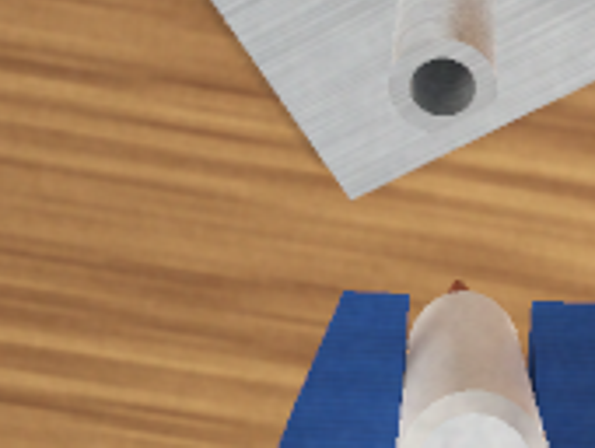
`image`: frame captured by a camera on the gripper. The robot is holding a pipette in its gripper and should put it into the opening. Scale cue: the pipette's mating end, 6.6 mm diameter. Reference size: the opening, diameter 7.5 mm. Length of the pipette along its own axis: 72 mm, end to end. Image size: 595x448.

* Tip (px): (458, 287)
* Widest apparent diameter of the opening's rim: 66 px
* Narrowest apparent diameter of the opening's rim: 58 px
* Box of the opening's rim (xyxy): [410, 58, 475, 115]
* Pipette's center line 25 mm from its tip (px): (461, 331)
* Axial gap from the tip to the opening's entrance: 17.5 mm
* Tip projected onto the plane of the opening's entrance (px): (461, 178)
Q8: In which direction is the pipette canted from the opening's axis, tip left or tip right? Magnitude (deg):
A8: 1 deg left
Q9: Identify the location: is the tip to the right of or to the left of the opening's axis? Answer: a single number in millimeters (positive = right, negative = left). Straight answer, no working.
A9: 2.5
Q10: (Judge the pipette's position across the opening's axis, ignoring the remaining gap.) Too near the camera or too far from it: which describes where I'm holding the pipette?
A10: Too far from it.
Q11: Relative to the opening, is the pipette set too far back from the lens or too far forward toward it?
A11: Too far back from the lens, 11.9 mm.
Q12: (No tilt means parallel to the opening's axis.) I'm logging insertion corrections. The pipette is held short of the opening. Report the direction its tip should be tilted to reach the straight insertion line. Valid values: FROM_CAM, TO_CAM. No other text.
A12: TO_CAM
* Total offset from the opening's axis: 12.2 mm
